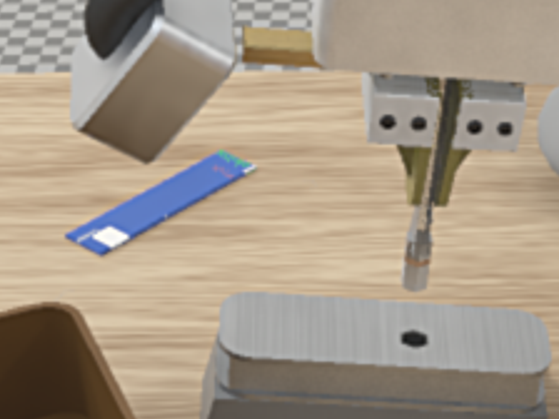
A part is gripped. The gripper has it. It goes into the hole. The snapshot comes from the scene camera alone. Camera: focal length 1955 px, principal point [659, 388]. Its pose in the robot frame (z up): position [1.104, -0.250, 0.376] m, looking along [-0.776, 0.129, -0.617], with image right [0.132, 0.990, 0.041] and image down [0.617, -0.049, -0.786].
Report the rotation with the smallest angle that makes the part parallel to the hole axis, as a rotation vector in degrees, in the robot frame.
[0, 0, 0]

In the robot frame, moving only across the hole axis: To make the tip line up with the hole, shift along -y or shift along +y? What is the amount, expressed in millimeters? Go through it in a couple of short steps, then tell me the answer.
Move right ≈ 2.3 mm, along [0.11, 0.98, -0.14]
Move farther from the camera ≈ 7.0 mm, along [-0.99, 0.11, -0.02]
y: 2.3 × 0.98 + 7.0 × 0.11 = 3.0 mm
Answer: 3.0 mm +y

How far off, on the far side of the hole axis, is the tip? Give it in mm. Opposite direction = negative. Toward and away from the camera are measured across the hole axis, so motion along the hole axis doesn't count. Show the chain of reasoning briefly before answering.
Tip at [413, 284], hole at [414, 339]
Gap along the axis ≈ 24.2 mm
Pushed straight in, it lands at [404, 351]
Its miss has a component of 14.0 px closer to the camera
Scale that way ≈ 2.0 px/mm
Offset = 14.0 / 2.0 = 7.0 mm
Answer: -7.0

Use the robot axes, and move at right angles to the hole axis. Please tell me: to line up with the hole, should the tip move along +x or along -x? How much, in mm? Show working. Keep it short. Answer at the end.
Move right ≈ 2.3 mm, along [0.11, 0.98, -0.14]
Move farther from the camera ≈ 7.0 mm, along [-0.99, 0.11, -0.02]
x: 2.3 × 0.11 + 7.0 × -0.99 = -6.7 mm
Answer: 6.7 mm -x

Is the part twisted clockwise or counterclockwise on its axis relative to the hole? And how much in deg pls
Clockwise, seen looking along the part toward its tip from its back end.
Unclear from this view: probably between 29° clockwise and 8° counterclockwise. A closer look or another angle would help.

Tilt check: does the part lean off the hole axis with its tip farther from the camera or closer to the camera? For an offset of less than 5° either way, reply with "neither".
neither

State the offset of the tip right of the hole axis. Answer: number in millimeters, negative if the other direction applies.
-2.3

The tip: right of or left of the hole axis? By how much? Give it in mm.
2.3 mm left
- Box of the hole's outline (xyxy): [402, 331, 427, 347]
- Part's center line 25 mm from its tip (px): [423, 211]
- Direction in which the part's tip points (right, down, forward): [-0.18, 0.79, 0.59]
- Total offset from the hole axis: 7.4 mm
